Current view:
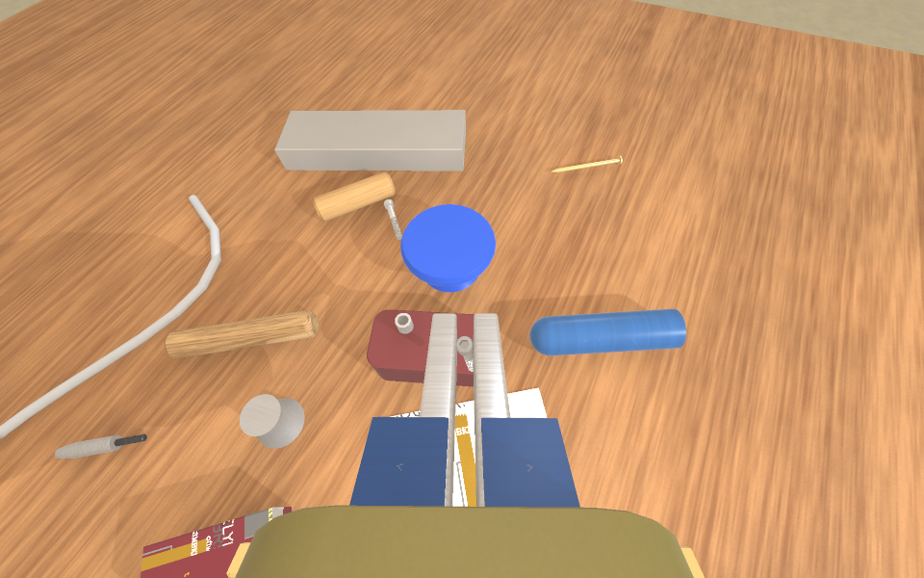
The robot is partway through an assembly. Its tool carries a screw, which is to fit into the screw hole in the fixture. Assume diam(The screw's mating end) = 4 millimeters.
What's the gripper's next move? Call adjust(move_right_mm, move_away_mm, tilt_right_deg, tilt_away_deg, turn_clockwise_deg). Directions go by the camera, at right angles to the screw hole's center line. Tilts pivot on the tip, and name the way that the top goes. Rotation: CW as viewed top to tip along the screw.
adjust(-24.1, 35.4, 5, 1, 0)
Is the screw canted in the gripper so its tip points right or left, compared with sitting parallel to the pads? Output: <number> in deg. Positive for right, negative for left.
6.4
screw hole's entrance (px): (402, 320)
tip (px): (472, 367)
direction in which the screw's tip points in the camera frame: [0.12, 0.44, 0.89]
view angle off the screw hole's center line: 26.7°
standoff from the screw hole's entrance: 9.3 mm
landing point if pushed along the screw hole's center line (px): (473, 373)
